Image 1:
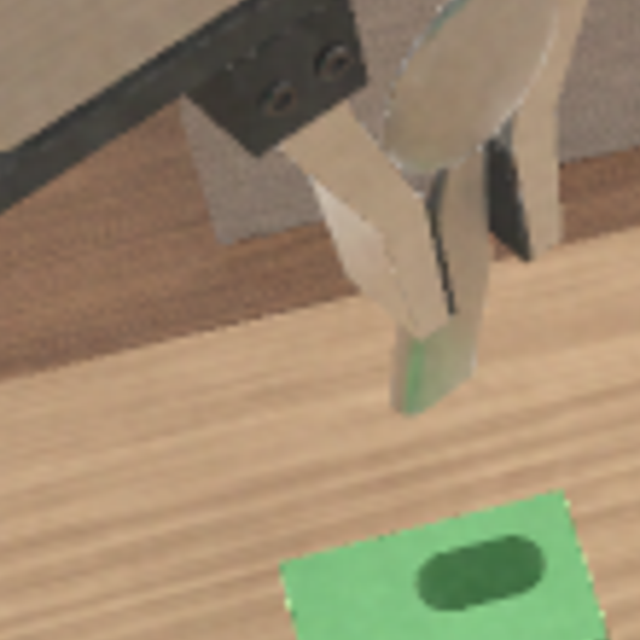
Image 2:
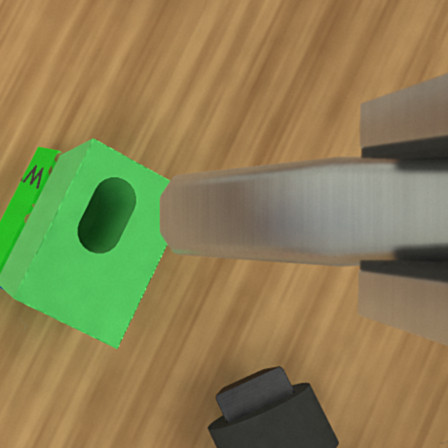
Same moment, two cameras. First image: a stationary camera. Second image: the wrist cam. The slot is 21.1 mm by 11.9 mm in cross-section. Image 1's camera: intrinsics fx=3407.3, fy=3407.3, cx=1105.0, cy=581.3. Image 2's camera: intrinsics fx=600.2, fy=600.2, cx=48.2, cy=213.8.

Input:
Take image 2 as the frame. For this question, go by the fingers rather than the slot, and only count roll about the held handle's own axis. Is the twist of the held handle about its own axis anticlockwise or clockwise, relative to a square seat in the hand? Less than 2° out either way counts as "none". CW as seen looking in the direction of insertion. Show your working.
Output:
Across its leading end, its midline runs from [166, 238] to [166, 191]
Square in the fingers, that would run from [166, 238] to [166, 191]
So it's rolled about 0°
=> none
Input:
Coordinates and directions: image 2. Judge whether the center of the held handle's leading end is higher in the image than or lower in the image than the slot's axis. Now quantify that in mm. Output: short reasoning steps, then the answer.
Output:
Leading end at [166, 215], slot at [107, 215]
Gap along the axis ≈ 45.5 mm
Pushed straight in, it lands at [100, 216]
Its miss has a component of 1.2 px toward the bottom of the picture
Scale that way ≈ 3.81 px/mm
Offset = 1.2 / 3.81 = 0.3 mm
=> 0.3 mm lower
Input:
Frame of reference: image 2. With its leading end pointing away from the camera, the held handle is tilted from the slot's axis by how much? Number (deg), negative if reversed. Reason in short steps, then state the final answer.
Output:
Leading end at [166, 215]
30 mm back along its center line: [300, 212]
If it were straight, that would be at [249, 212]
The difference has a component of 55.8 px further from the camera
At about 6.47 px/mm, that's 55.8 / 6.47 = 8.6 mm
Its rear end leans asin(8.6 / 30) = 17° that way, so its leading end points nearer to the camera
=> -17
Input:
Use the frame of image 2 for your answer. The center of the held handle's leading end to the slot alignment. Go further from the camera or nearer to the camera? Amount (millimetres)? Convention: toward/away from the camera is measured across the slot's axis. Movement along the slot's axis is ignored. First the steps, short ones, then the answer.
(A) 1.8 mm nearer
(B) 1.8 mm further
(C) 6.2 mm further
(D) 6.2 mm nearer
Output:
Image 2: leading end at [166, 215], slot at [107, 215]
Image 1: leading end at [431, 393], slot at [480, 573]
Let g be the gap along the axis, d the offset away from image 2's camera, and s the offset downward in image 2
s ≈ 0.3 mm
In image 2 it looks 11.1 mm out along the axis: 0.28 g + 0.96 d = 11.1
In image 1 it looks 27.7 mm out along the axis: 0.58 g - 0.69 d - 0.42 s = 27.7
Solving: g = 45.8 mm, d = -1.8 mm
=> B
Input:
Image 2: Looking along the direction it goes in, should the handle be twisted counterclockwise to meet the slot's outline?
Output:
No.
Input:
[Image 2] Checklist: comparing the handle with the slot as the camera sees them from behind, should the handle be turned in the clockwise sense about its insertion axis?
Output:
Yes
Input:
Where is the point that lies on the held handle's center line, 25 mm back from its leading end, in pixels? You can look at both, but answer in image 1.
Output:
[440, 318]
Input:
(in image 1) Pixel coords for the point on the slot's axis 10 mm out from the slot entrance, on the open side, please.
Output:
[472, 537]
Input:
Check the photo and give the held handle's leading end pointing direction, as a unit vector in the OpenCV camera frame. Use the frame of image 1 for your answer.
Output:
[-0.23, 0.38, 0.90]
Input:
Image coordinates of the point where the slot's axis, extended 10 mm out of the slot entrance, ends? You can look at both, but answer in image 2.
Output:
[118, 214]
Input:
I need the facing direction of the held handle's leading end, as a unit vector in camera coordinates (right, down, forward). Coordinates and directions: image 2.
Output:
[-0.46, 0.01, 0.89]
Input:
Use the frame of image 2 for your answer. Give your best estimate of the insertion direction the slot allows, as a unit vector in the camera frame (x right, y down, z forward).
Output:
[-0.19, 0.01, 0.98]
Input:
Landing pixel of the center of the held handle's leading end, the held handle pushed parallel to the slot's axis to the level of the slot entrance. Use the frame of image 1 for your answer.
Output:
[471, 568]
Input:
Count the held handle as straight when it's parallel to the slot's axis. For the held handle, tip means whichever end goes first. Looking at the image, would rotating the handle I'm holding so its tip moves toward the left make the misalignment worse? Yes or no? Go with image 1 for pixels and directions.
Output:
Yes
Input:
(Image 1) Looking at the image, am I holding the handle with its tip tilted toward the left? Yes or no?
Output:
Yes
